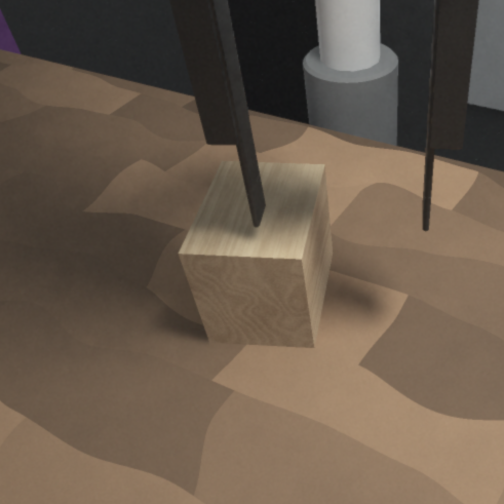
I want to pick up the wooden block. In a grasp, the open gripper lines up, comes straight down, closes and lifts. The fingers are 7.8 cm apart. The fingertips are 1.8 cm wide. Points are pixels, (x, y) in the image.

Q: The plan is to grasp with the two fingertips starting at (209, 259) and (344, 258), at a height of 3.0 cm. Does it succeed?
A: Yes.
